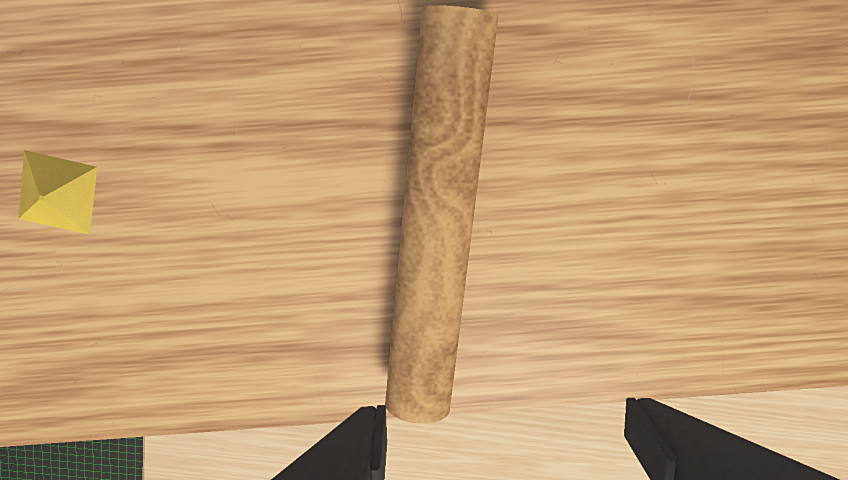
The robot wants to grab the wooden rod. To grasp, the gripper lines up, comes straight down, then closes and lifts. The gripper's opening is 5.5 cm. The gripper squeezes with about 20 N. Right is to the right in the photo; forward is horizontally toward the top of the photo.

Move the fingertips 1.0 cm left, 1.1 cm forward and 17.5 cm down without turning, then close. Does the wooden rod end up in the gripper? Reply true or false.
true
